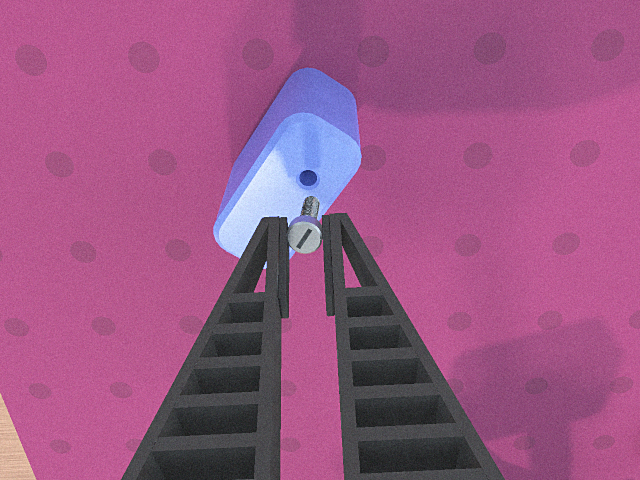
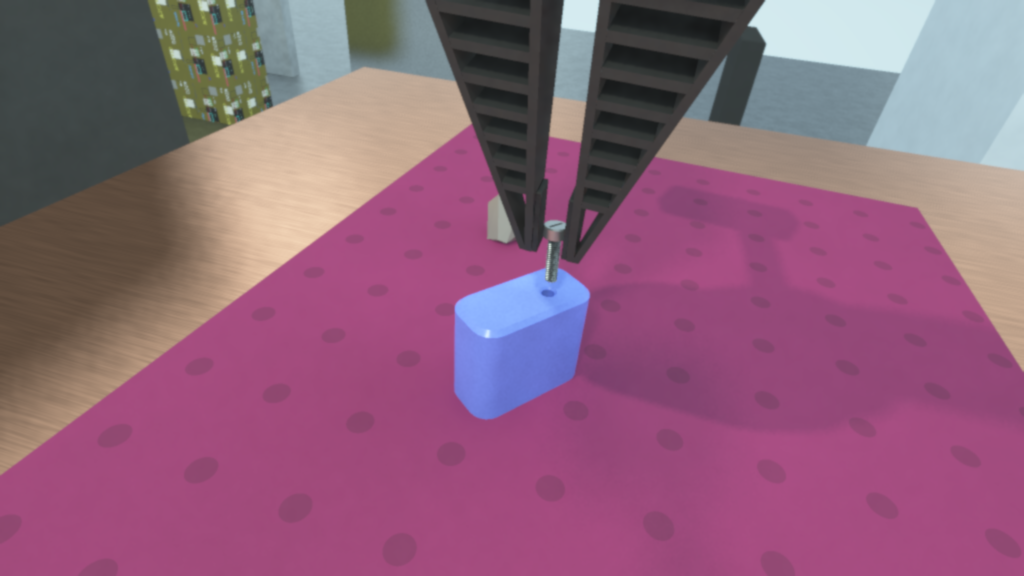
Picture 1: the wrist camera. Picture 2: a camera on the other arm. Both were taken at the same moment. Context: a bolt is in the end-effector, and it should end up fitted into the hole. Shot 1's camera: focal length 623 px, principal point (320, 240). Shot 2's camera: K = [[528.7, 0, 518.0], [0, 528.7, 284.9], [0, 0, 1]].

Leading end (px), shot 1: (311, 203)
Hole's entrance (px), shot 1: (308, 179)
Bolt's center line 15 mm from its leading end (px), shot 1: (305, 231)
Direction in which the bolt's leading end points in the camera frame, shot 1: [0.07, -0.45, 0.89]
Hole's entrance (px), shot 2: (548, 291)
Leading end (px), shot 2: (550, 279)
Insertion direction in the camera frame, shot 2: [-0.08, 0.81, 0.58]
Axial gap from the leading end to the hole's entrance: 6.8 mm
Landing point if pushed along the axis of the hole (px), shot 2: (548, 297)
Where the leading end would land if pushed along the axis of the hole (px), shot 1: (312, 189)
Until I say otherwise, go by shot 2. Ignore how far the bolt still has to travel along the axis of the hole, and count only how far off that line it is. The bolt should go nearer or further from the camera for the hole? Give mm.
Further, 3.0 mm.
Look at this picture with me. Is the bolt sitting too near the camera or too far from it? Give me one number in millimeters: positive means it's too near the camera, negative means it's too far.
+3.0 mm
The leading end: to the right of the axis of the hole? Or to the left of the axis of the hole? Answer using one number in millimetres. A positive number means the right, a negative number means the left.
0.3
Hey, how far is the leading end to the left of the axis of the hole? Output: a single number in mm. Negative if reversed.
-0.3
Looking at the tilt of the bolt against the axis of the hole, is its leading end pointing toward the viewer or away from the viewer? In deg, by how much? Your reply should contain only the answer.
Toward, 5°
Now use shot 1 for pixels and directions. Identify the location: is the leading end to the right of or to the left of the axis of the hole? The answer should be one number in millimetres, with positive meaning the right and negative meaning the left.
1.2
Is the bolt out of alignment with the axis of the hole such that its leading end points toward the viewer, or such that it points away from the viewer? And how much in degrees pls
Away, 5°
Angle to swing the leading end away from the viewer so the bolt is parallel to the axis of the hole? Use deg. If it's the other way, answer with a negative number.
-5
